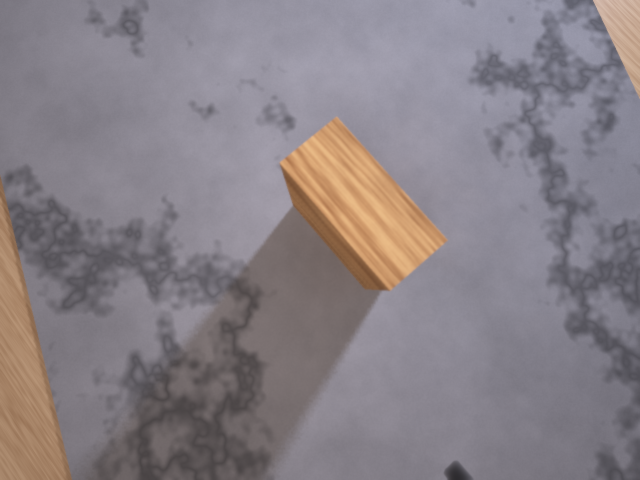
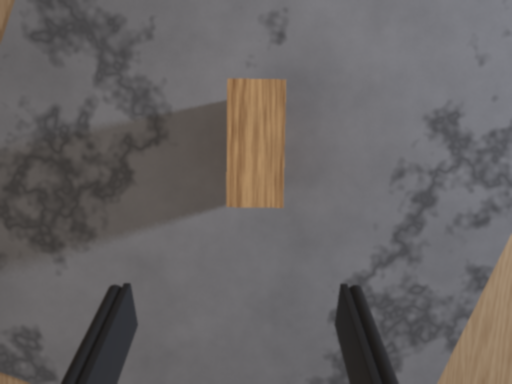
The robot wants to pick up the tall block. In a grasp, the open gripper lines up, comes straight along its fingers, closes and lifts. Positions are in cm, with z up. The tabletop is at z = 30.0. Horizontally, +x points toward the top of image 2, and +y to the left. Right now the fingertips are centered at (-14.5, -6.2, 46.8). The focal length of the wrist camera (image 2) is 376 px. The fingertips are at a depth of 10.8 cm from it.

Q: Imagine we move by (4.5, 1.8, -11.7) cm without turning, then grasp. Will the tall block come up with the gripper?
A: No
